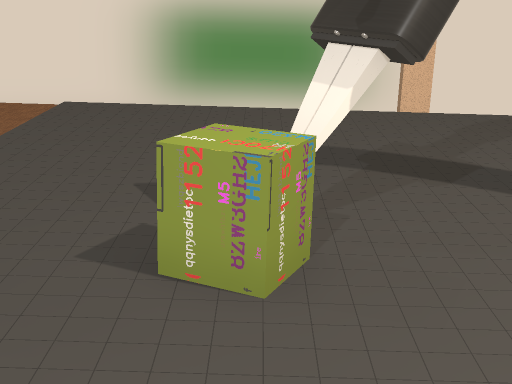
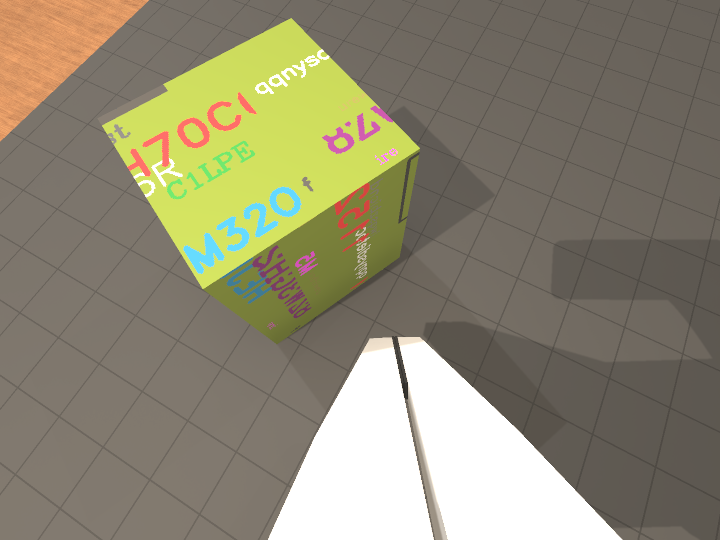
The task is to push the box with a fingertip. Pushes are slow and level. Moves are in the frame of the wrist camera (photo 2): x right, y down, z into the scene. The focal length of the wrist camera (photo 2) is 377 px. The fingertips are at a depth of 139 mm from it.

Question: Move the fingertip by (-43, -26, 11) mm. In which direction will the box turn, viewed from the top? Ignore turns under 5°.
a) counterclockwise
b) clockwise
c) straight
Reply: b

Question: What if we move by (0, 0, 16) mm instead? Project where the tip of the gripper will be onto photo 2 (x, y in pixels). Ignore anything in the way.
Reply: (390, 334)

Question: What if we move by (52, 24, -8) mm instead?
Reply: (547, 417)

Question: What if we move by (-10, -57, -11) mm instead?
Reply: (367, 182)
